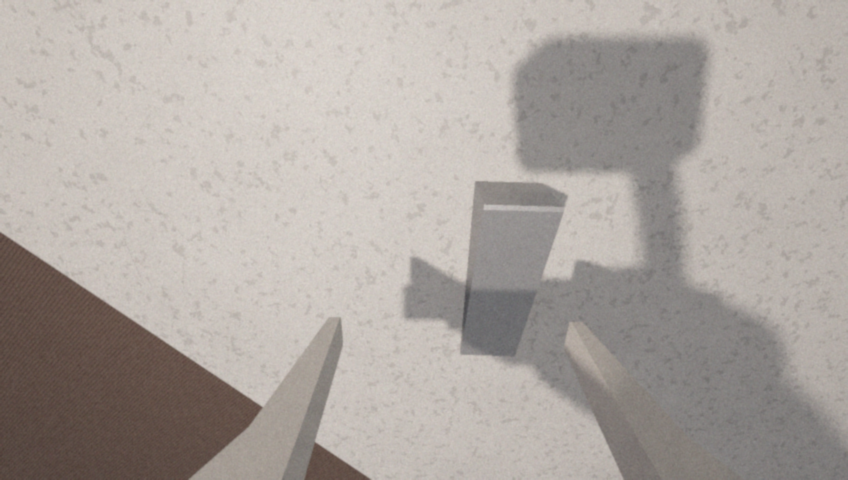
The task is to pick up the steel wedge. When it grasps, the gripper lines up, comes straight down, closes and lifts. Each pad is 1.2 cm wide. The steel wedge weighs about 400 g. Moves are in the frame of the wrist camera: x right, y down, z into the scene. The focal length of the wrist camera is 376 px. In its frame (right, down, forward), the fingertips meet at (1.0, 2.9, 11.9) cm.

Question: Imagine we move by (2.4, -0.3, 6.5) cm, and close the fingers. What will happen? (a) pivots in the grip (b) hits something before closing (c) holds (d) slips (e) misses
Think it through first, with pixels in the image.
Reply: Open fingertips: (420, 292) and (565, 295)
Their height above the table: 0.8 cm
Way in: clear.
The fingers overlap it by 1.0 cm from their tips.
Width at the pads: 2.9 cm
Once gripped, the pads press on it head-on.
Weight: about 400 g
Center of mass: (503, 263), 1.9 cm horizontally from the middle of where it's gripped
The pads can hold that.
Answer: c

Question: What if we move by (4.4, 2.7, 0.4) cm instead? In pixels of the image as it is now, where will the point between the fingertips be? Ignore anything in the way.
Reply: (586, 411)

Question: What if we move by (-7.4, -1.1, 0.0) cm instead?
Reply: (221, 297)

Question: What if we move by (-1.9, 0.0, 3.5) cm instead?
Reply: (401, 311)

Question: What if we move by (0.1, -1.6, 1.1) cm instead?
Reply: (454, 278)

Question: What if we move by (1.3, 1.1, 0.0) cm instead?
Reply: (496, 367)

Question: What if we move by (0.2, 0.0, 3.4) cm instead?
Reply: (452, 311)

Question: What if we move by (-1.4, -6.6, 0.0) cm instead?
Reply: (410, 124)

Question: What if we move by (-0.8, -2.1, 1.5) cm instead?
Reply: (427, 264)
